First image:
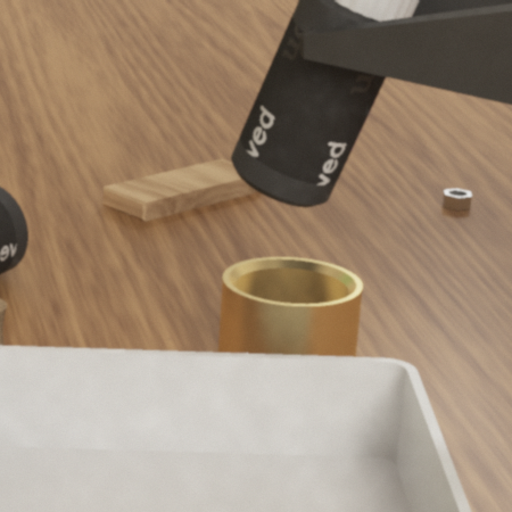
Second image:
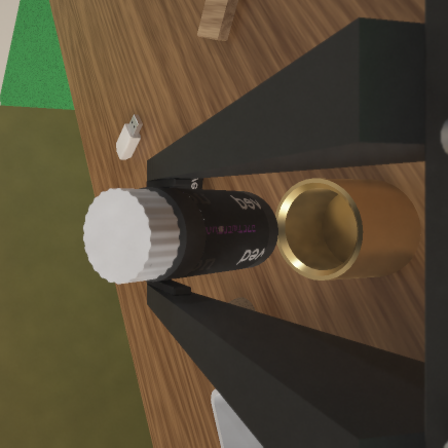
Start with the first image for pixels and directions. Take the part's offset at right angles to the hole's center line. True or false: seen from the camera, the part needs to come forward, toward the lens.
True

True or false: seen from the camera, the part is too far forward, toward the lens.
False

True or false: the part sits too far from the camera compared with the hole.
True

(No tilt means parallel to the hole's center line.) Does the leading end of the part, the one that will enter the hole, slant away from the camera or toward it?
away

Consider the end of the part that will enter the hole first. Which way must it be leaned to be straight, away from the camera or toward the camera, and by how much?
Toward the camera, 5°

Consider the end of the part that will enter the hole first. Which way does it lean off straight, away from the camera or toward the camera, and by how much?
Away from the camera, 5°

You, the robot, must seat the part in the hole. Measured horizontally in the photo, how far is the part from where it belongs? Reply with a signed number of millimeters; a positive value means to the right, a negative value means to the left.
-6.2 mm

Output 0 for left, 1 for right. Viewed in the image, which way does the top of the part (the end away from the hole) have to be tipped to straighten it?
0
